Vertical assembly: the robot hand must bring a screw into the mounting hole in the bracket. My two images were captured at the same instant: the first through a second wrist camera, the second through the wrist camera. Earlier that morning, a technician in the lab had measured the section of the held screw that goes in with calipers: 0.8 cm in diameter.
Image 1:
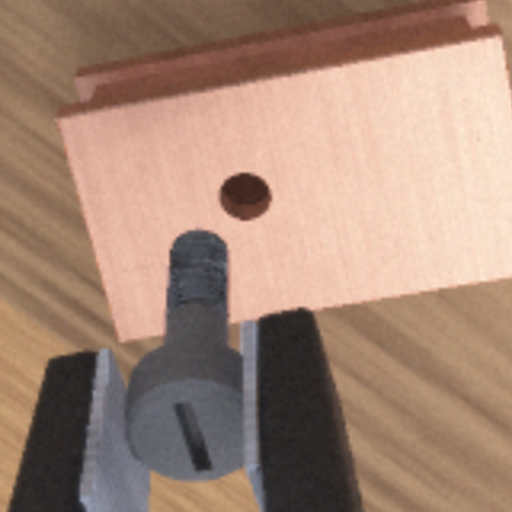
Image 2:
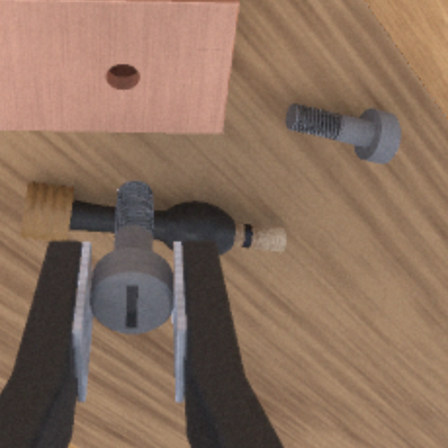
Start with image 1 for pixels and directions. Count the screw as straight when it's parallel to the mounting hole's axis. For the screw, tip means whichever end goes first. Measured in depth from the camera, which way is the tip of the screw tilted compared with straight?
Toward the camera
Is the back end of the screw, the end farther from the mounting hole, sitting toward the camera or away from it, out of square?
Away from it
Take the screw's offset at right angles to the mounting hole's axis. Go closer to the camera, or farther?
Farther.
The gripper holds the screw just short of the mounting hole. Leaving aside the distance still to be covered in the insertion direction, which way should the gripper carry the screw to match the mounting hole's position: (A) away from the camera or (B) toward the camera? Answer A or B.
A
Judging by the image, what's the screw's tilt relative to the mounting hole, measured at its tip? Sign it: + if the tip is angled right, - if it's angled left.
-4°
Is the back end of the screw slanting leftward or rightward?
It slants rightward.
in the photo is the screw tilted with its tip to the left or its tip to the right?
left
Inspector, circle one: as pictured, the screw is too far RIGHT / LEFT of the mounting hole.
Left
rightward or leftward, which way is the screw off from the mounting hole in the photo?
leftward
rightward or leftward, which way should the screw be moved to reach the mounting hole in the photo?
rightward
